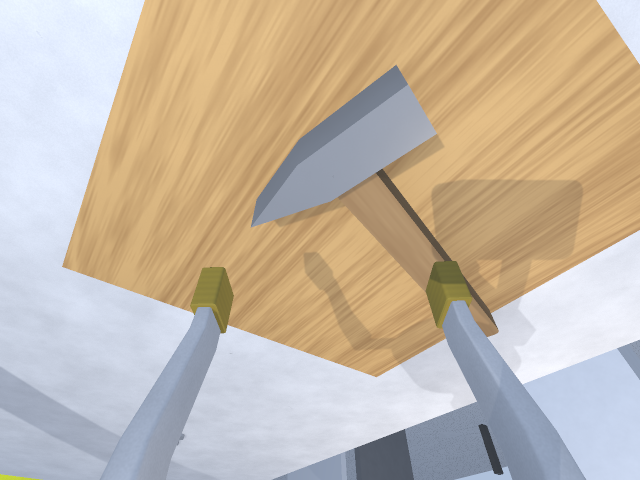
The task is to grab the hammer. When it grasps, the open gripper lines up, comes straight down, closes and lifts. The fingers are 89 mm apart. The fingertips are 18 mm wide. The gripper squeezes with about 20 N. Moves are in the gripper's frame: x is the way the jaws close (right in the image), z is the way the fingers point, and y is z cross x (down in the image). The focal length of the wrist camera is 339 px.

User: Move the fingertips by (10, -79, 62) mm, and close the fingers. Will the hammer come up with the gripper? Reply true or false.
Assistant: false

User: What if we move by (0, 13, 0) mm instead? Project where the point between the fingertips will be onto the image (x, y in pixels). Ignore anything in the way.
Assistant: (329, 297)

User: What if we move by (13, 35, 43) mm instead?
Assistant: (348, 263)

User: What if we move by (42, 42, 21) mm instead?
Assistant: (400, 298)

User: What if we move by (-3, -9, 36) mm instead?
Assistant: (320, 213)
